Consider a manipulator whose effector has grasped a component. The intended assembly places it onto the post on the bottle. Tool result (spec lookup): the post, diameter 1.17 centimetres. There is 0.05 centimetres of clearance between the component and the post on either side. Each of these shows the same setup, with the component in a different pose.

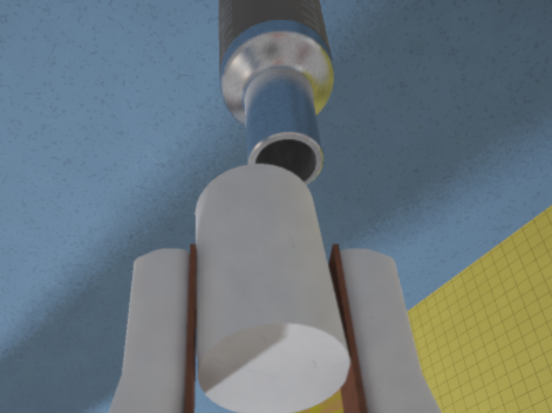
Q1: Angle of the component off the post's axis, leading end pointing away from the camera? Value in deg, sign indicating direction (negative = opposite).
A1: +5
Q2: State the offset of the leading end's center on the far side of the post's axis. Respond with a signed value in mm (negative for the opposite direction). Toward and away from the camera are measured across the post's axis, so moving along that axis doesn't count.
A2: -2.4
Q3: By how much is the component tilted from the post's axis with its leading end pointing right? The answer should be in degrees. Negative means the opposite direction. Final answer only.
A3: -2
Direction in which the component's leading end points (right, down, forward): [-0.03, -0.73, 0.68]

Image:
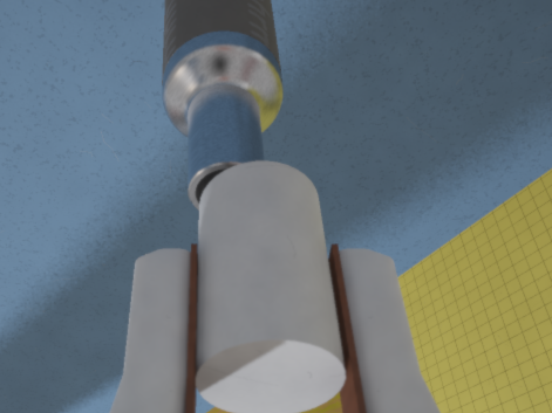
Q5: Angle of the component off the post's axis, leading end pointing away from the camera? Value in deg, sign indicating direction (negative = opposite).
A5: +4
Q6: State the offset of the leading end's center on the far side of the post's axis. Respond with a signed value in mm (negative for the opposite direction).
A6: -1.9
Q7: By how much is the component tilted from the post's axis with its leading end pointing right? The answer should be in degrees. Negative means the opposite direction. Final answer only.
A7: +1
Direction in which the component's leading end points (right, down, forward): [0.00, -0.80, 0.61]

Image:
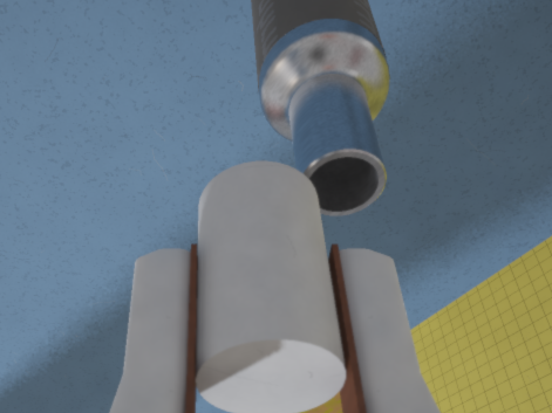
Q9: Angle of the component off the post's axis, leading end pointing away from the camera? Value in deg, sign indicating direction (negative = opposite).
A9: 0
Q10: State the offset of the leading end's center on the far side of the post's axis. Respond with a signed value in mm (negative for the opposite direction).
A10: +1.4
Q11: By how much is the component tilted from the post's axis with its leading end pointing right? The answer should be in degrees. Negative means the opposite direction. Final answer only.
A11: 0
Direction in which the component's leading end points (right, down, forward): [0.00, -0.79, 0.61]

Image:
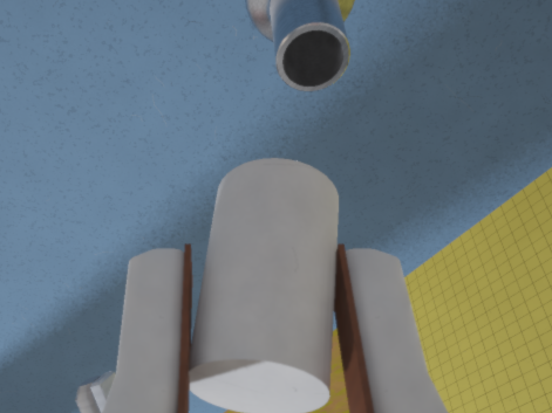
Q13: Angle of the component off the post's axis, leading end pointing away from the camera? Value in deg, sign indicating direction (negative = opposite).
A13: -7
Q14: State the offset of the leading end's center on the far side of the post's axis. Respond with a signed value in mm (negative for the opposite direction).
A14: +3.2
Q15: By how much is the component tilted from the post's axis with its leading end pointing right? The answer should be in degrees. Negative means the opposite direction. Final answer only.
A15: +9
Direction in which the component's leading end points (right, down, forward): [0.14, -0.87, 0.48]

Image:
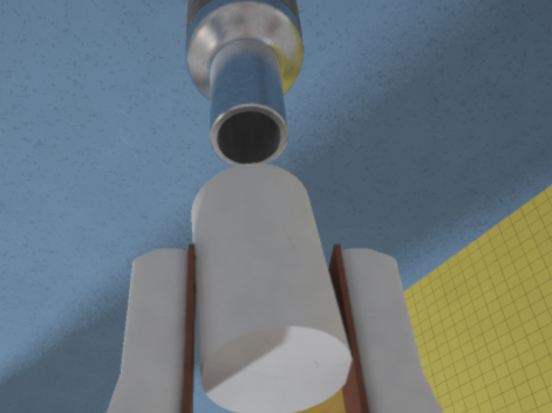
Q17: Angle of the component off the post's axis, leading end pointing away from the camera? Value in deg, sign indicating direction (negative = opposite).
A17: +4
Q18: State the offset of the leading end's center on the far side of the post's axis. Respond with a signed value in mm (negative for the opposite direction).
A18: +2.8
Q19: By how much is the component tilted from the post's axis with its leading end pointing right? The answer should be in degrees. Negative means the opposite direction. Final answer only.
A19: -4
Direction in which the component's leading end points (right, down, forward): [-0.06, -0.74, 0.67]

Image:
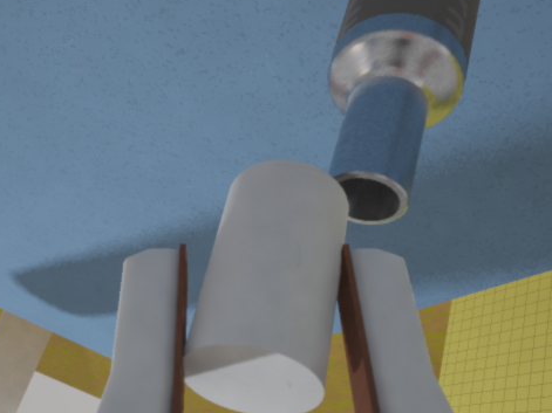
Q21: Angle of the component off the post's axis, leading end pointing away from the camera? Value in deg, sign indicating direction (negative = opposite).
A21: +9
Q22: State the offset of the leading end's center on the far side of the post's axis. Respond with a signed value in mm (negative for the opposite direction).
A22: +0.2
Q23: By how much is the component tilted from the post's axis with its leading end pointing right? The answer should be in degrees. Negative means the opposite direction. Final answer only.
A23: -5
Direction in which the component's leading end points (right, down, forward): [0.22, -0.81, 0.54]

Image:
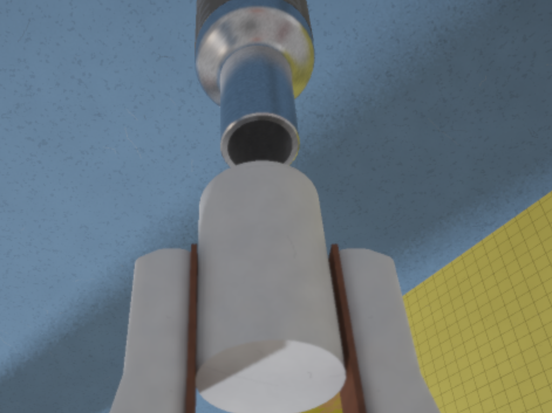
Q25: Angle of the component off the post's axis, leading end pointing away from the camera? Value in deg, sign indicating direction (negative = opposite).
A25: +1
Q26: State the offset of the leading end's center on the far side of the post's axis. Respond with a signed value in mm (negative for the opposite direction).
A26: +1.9
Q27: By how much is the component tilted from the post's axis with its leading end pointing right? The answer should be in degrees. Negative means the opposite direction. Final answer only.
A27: 0
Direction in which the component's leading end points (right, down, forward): [0.00, -0.80, 0.61]

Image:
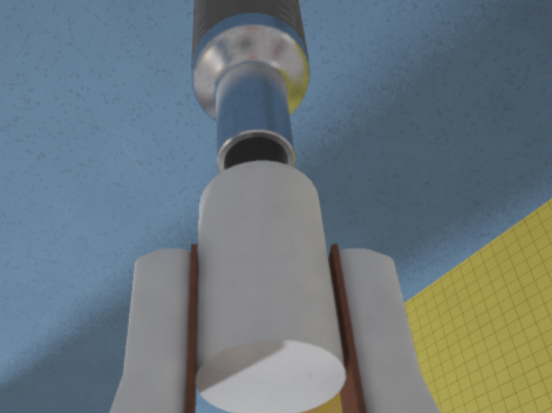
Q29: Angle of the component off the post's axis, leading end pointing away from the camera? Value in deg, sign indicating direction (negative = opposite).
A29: 0
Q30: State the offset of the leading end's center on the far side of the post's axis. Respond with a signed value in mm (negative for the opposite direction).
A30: 0.0
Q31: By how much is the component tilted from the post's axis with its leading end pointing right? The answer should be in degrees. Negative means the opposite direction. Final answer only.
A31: 0
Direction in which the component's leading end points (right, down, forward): [0.00, -0.80, 0.61]
